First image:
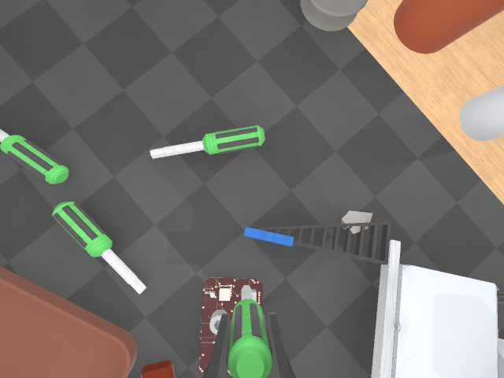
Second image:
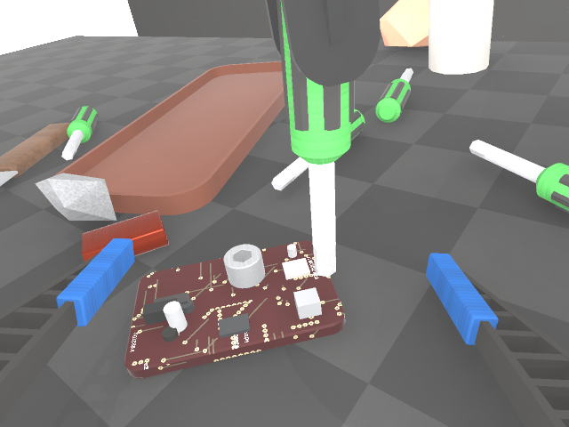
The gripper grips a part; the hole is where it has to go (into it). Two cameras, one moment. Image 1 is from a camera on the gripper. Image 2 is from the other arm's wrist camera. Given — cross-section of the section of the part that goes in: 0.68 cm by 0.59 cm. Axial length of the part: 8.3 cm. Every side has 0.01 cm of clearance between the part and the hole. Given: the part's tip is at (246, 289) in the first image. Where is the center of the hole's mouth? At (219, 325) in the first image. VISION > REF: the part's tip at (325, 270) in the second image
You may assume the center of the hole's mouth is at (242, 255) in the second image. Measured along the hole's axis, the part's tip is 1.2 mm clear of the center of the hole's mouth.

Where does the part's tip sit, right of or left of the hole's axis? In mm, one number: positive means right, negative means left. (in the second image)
25.6
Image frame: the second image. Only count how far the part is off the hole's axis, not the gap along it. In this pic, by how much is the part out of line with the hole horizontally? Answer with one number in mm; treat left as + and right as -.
-25.6 mm
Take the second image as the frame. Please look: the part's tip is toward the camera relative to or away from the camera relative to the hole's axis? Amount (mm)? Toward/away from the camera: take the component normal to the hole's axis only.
toward, 16.3 mm
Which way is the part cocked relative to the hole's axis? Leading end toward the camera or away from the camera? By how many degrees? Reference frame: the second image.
toward, 1.5°
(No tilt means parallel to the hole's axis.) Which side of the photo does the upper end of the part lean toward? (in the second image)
The right.
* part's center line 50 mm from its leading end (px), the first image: (248, 322)
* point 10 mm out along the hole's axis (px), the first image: (217, 333)
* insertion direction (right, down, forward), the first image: [-0.05, 0.06, 1.00]
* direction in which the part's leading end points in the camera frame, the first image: [-0.03, 0.11, 0.99]
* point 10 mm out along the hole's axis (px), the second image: (236, 231)
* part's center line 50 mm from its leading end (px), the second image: (319, 112)
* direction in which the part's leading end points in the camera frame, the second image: [0.08, 0.85, 0.52]
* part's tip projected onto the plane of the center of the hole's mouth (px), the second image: (325, 273)
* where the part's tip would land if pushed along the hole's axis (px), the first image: (246, 288)
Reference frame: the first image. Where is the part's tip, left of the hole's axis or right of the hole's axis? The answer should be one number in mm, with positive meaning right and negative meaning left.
17.3
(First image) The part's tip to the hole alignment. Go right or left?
left
